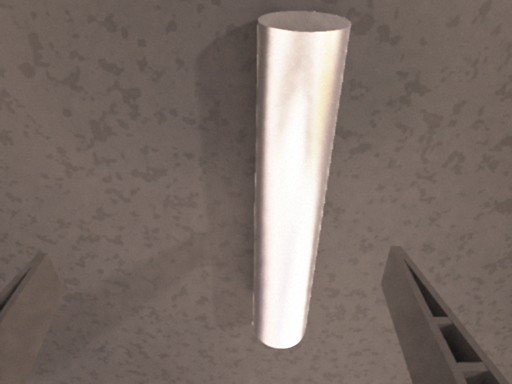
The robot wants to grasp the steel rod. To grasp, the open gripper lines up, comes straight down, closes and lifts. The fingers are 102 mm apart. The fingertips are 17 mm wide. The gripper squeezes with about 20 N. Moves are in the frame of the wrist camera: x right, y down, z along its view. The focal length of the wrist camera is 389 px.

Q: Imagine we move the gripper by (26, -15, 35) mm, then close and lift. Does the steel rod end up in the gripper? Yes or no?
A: No

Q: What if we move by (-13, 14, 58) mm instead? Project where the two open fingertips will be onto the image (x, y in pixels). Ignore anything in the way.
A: (93, 277) and (314, 272)

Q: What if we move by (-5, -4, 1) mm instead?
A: (41, 260) and (366, 253)
